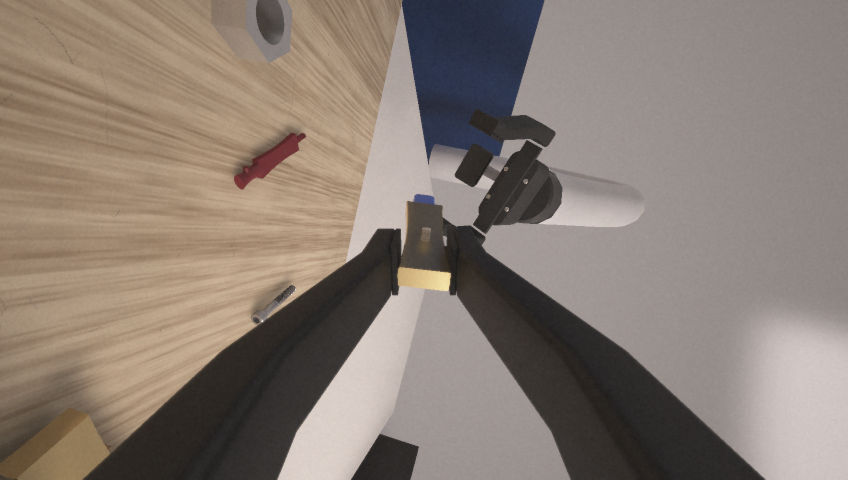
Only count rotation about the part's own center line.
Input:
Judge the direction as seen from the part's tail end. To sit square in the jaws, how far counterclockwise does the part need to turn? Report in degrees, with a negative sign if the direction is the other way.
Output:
8

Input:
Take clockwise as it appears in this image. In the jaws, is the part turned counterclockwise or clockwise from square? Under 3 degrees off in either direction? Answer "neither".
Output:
clockwise

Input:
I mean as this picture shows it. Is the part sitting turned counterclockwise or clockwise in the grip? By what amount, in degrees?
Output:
clockwise, 8 degrees

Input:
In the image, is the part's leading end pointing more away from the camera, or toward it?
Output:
away
